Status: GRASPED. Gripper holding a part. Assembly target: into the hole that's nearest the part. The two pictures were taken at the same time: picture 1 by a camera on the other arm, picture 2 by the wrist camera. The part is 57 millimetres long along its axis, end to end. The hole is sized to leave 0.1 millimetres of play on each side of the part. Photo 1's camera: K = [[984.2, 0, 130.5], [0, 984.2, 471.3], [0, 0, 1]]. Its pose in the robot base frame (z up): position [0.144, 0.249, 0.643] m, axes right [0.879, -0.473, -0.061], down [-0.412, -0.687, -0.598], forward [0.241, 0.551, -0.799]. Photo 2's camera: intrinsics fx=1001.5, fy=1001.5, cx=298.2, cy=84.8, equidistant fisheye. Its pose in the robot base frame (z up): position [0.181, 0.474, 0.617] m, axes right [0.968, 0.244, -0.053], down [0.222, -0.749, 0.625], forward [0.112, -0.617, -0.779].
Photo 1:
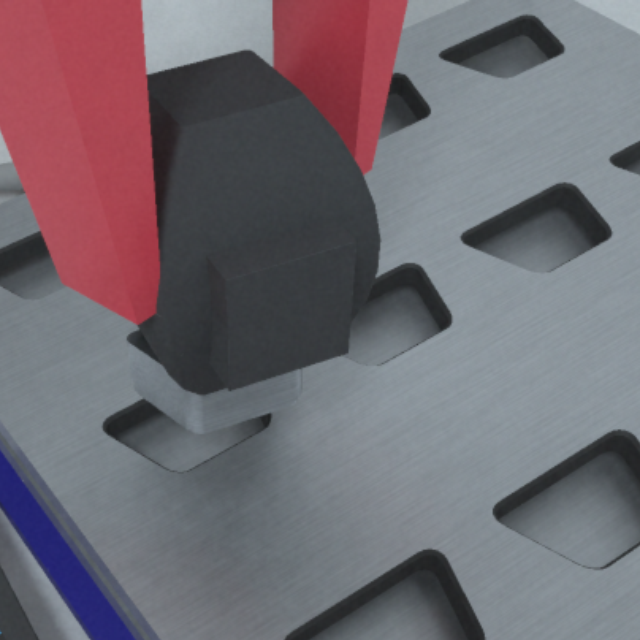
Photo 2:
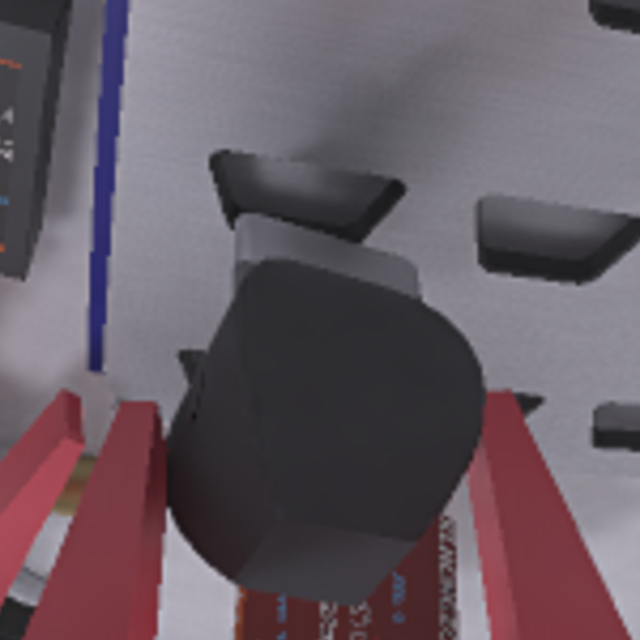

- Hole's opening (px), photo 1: (197, 416)
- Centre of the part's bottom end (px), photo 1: (229, 391)
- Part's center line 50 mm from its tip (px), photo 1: (219, 131)
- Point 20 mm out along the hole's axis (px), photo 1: (197, 343)
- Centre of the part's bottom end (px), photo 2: (311, 272)
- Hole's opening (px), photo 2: (300, 205)
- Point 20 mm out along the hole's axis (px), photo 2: (294, 296)
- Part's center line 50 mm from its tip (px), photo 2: (319, 522)
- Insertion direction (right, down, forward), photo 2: [0.05, -0.62, 0.78]
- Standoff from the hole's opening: 10.0 mm
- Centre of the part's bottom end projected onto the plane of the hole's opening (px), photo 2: (314, 228)
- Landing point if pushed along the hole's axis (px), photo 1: (228, 426)
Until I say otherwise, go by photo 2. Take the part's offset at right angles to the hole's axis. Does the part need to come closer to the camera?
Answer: Yes.
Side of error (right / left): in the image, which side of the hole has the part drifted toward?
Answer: Right
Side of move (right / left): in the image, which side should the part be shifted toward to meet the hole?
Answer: Left
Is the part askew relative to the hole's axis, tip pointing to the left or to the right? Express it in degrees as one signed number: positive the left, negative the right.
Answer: 3
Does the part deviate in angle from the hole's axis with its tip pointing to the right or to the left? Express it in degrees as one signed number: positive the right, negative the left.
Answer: -3
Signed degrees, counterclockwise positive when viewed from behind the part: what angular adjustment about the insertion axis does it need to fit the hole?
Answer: +12
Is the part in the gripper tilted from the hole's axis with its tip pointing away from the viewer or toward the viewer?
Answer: Away
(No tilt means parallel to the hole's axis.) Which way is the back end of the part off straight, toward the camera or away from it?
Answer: Toward the camera, by 7°.
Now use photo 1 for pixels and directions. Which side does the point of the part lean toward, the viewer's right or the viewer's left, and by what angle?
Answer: The viewer's right, 3°
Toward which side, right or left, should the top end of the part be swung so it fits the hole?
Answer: right
